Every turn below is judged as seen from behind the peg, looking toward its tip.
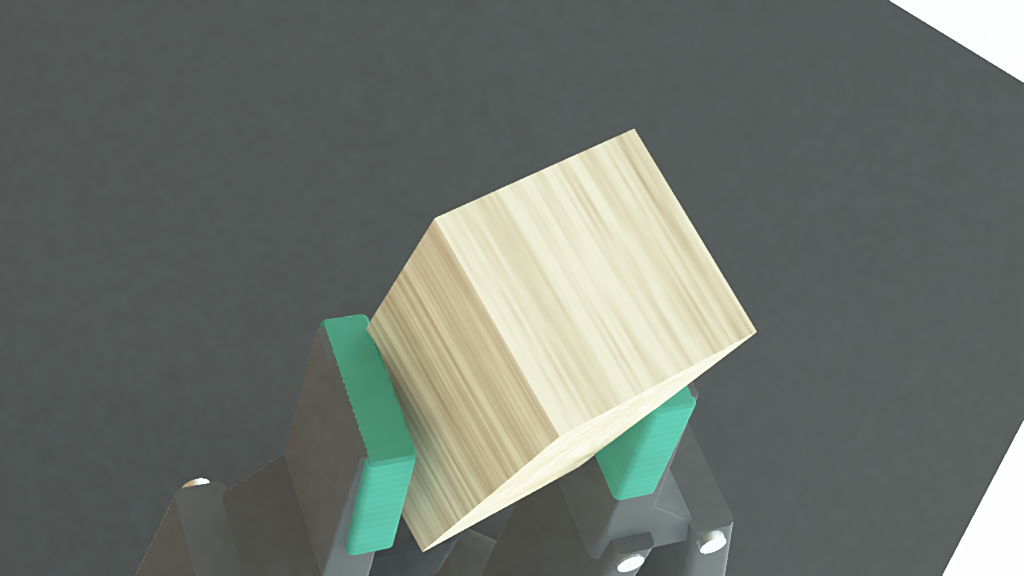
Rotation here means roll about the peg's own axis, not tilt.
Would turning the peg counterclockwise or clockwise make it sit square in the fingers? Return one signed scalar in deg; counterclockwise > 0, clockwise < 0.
16
